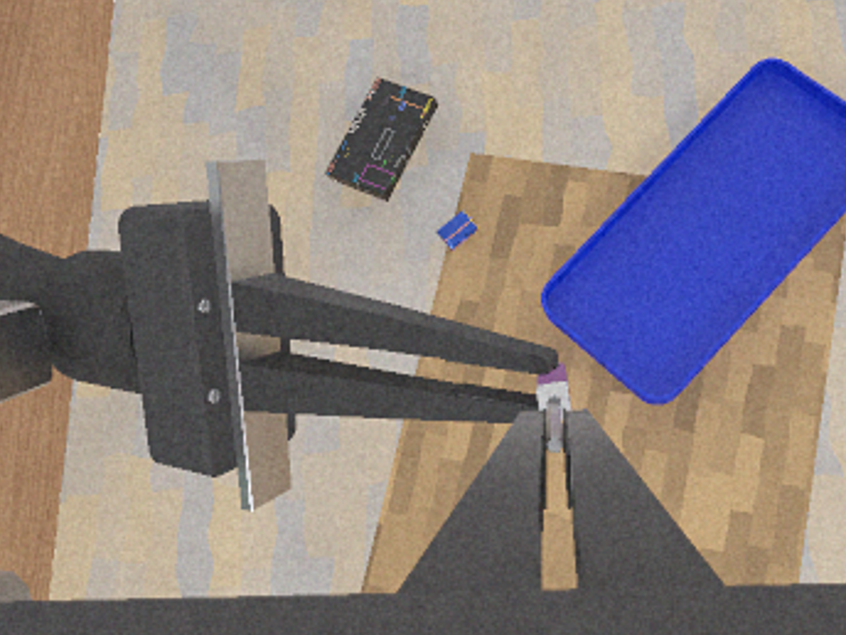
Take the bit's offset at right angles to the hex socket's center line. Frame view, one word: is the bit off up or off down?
up
